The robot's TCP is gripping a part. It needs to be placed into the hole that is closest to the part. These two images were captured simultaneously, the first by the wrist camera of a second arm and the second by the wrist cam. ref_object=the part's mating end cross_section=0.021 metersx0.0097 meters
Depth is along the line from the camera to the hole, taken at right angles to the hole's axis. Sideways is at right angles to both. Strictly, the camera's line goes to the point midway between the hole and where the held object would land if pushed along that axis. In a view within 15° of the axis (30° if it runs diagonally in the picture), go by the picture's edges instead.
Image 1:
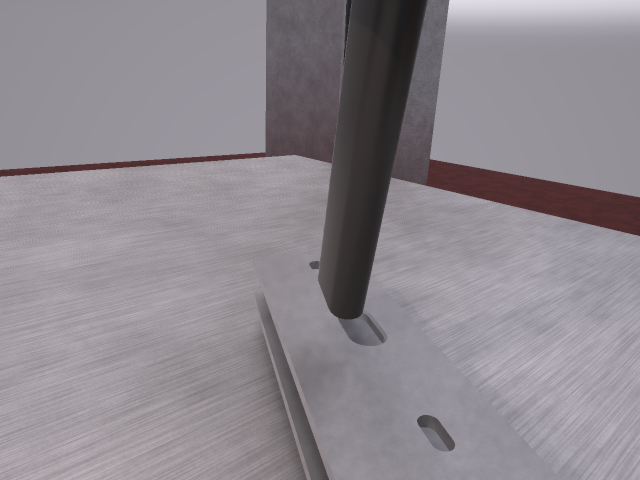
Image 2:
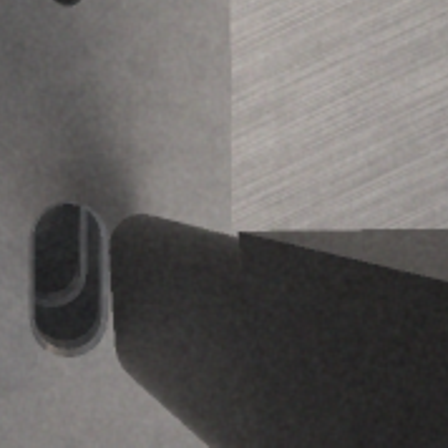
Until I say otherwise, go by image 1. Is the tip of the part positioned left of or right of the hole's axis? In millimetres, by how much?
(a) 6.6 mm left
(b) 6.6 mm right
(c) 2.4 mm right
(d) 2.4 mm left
a

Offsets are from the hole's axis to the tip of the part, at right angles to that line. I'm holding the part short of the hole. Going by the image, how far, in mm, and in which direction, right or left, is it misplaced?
6.6 mm, left

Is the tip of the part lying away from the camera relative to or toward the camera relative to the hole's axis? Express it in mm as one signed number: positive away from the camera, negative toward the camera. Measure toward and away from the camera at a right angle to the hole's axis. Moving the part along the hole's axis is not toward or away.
-5.7

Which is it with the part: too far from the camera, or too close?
Too close to the camera, 5.7 mm.

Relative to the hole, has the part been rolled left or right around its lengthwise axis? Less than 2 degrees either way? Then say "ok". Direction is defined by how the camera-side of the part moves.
ok

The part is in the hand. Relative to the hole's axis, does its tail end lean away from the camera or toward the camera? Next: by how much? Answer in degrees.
toward, 16 degrees

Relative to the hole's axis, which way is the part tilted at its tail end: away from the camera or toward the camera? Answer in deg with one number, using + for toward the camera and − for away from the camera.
16

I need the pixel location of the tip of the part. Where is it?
(339, 292)

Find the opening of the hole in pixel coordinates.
(360, 325)

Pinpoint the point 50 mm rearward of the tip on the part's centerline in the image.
(368, 119)

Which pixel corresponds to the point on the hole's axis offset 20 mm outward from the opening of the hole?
(365, 263)

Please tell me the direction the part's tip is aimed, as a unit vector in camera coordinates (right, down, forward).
[-0.10, 0.82, 0.57]

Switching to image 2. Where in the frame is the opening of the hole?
(68, 278)

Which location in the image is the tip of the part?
(147, 297)

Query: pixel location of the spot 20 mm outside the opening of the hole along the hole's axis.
(97, 346)

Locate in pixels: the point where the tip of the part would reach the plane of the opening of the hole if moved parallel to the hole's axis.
(124, 258)

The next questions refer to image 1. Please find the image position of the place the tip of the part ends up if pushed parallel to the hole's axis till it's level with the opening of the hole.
(337, 333)

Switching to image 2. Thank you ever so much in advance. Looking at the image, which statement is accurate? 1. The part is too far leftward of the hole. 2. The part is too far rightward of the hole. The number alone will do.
2

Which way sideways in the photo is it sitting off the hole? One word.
right

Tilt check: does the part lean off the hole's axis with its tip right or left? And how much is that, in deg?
left, 8 degrees
